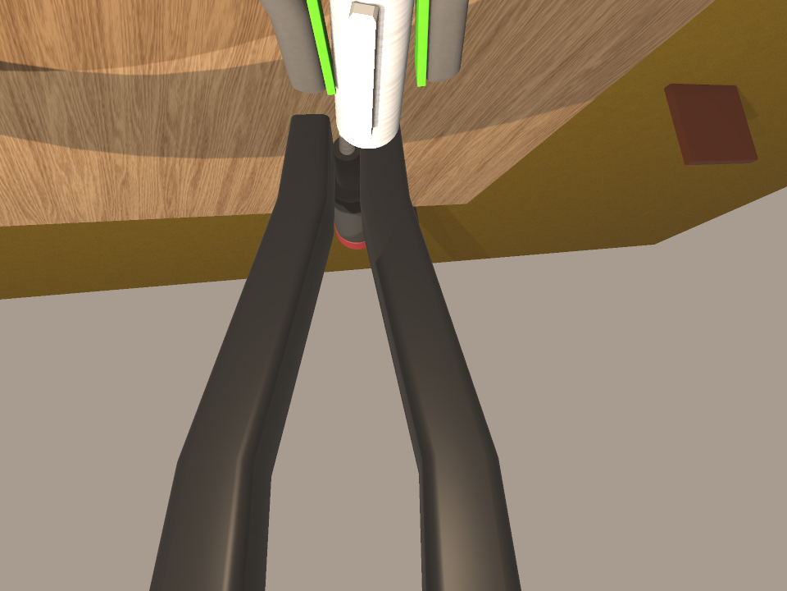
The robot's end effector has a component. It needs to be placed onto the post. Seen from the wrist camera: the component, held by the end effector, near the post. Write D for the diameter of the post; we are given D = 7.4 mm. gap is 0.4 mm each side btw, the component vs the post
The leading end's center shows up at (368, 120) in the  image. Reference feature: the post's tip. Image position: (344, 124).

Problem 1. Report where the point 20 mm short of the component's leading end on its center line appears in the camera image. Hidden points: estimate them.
(370, 52)
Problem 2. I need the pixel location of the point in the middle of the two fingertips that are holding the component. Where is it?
(375, 78)
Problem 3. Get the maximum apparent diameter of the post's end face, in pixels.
10
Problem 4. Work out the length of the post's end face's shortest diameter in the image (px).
9
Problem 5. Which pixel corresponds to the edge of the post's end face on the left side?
(338, 124)
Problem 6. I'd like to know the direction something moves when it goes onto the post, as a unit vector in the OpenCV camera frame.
[0.00, 0.25, 0.97]
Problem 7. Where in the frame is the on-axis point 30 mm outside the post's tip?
(332, 36)
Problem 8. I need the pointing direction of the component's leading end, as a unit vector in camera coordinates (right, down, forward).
[-0.05, 0.27, 0.96]
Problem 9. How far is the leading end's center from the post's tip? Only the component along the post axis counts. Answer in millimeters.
21 mm
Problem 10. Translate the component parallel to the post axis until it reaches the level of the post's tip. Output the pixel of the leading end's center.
(371, 171)
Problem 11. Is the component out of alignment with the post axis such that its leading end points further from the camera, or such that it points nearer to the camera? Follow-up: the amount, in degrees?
1° nearer
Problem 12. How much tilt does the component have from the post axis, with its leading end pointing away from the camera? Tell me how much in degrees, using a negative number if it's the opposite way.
-1
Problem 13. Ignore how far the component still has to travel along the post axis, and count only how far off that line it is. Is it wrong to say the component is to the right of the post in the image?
No
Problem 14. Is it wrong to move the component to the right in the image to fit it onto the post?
Yes
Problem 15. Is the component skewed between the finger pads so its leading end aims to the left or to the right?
Left
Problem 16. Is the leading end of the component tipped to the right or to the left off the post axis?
Left
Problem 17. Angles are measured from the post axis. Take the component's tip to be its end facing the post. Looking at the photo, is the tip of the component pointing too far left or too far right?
It's pointing too far left.
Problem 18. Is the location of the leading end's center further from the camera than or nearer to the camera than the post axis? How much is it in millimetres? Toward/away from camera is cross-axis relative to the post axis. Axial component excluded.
12 mm nearer
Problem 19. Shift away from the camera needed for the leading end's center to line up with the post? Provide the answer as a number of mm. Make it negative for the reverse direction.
12
